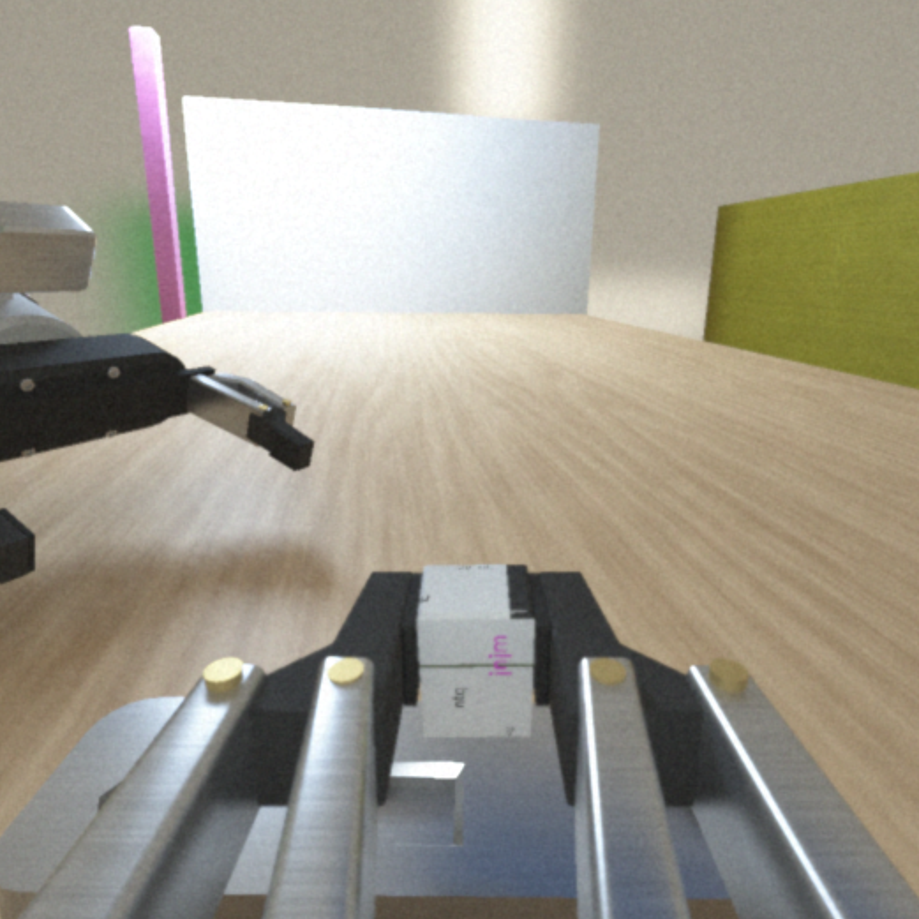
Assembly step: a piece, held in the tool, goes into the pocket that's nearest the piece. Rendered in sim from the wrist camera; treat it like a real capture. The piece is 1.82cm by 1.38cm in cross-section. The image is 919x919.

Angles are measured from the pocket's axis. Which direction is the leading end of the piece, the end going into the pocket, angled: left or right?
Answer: right
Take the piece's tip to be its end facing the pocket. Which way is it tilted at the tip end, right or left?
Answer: right
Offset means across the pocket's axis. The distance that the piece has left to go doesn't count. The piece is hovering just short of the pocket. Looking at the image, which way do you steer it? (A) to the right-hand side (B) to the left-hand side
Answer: B
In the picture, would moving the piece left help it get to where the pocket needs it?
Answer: Yes
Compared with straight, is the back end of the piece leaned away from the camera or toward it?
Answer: Toward the camera
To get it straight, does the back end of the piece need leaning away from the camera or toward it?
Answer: Away from the camera
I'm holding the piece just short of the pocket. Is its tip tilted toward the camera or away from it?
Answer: Away from the camera.
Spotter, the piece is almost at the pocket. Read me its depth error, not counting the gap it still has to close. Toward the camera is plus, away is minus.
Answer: +4.3 mm
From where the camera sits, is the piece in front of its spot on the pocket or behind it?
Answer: in front
